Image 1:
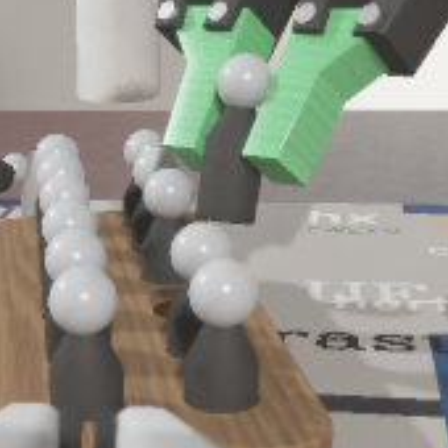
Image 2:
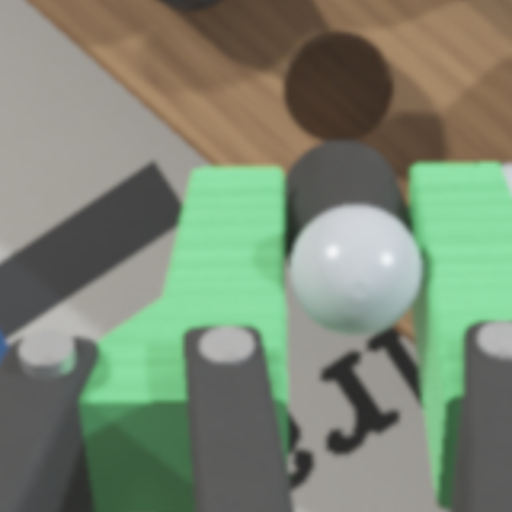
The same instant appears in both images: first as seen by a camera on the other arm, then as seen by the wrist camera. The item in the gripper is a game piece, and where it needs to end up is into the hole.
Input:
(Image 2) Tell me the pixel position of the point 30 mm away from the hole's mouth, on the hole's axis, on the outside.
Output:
(346, 62)
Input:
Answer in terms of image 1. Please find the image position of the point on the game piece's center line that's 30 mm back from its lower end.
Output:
(244, 83)
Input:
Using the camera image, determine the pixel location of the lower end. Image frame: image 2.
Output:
(340, 197)
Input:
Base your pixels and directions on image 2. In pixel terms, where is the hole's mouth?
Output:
(338, 87)
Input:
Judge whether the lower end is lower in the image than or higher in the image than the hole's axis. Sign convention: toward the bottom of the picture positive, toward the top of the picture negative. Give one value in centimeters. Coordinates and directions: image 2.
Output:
+1.40
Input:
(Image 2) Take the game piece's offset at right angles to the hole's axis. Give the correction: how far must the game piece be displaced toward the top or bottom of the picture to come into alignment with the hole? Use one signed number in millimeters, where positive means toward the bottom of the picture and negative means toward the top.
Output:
-14.0 mm
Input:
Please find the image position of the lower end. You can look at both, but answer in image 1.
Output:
(224, 220)
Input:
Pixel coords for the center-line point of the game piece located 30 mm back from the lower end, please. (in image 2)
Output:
(355, 270)
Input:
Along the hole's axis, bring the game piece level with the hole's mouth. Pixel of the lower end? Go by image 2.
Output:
(336, 198)
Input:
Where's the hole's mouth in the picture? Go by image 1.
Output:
(183, 309)
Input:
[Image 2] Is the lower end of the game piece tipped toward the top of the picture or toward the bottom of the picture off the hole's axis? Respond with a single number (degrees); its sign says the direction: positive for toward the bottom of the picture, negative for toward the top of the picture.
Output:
-13
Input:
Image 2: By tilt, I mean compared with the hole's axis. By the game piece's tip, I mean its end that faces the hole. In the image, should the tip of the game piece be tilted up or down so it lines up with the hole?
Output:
down
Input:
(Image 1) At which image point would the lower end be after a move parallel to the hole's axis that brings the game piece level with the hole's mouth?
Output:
(223, 293)
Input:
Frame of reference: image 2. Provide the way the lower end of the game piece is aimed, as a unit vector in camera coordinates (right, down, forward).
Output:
[-0.01, -0.31, 0.95]
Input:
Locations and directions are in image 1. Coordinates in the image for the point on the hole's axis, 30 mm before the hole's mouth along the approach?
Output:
(183, 176)
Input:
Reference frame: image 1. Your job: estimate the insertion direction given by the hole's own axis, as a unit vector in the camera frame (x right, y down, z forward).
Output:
[0.04, 0.91, 0.42]
